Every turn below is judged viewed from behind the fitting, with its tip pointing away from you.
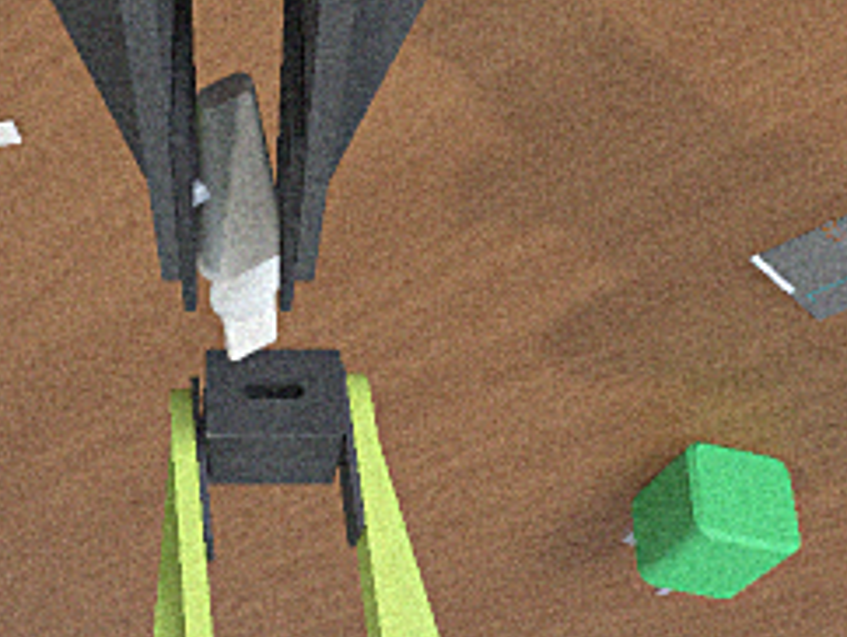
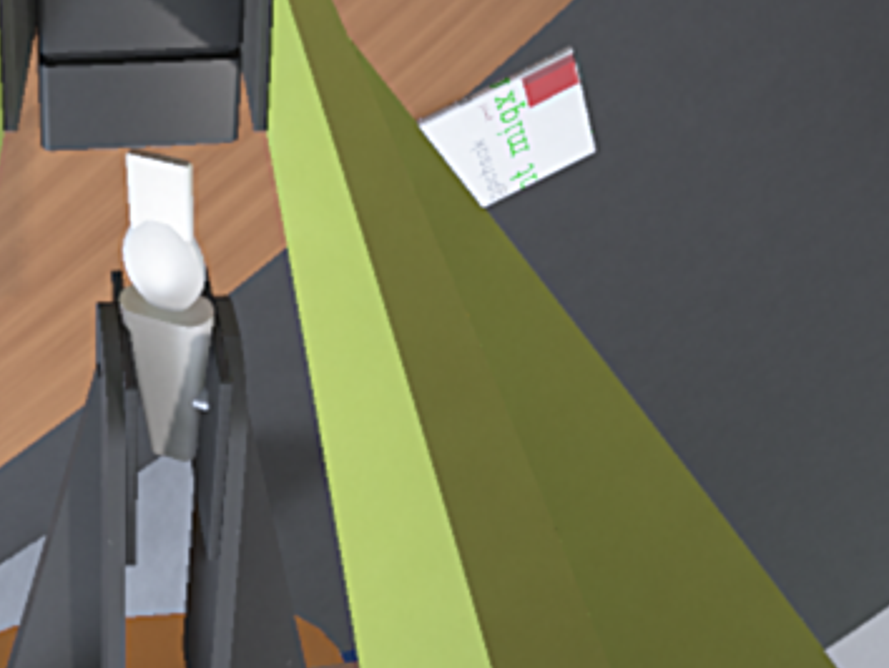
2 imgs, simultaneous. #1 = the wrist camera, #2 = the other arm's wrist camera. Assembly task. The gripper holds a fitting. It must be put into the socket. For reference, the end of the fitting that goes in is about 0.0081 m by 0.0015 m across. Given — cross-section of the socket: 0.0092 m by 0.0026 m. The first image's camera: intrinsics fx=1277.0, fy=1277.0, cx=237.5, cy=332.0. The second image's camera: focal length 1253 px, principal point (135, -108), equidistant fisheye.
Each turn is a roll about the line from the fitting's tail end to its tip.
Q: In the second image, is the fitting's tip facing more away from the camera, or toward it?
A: Toward

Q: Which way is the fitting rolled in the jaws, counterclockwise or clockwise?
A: Counterclockwise
